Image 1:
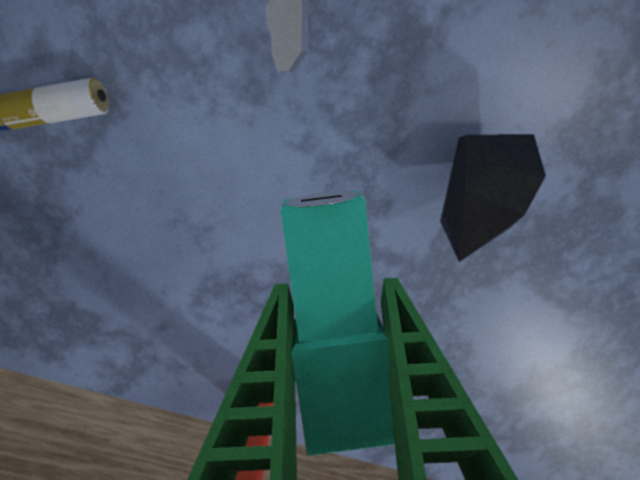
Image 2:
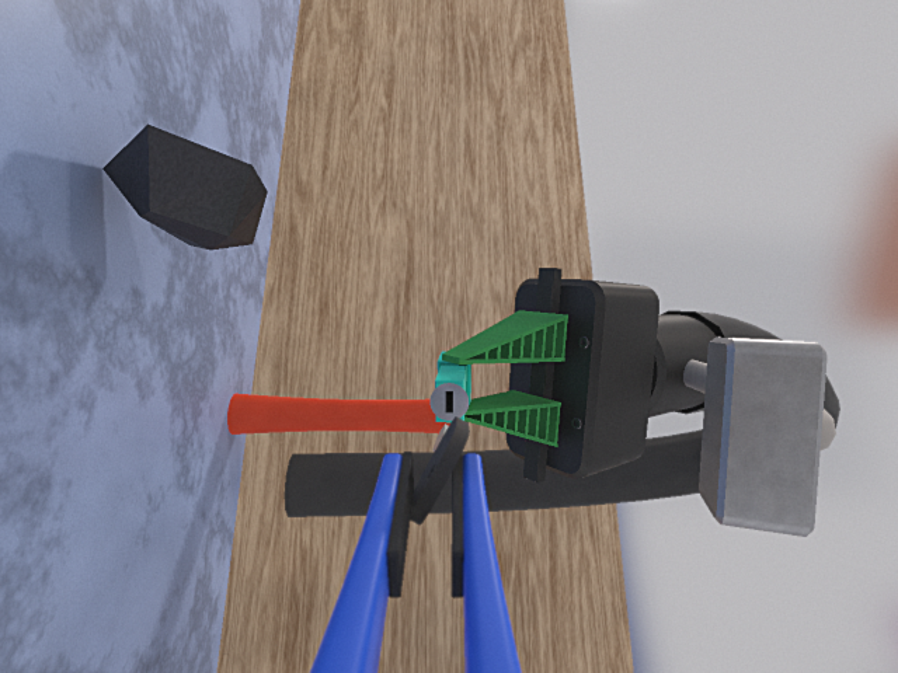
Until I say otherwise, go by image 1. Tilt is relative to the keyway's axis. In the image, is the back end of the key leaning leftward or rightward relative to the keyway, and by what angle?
Rightward, 8°
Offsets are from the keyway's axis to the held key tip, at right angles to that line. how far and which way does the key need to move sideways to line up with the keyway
3 mm right
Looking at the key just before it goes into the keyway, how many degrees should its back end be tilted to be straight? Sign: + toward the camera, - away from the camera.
-3°
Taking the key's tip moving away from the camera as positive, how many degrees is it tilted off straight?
3°
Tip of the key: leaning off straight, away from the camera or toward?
Away
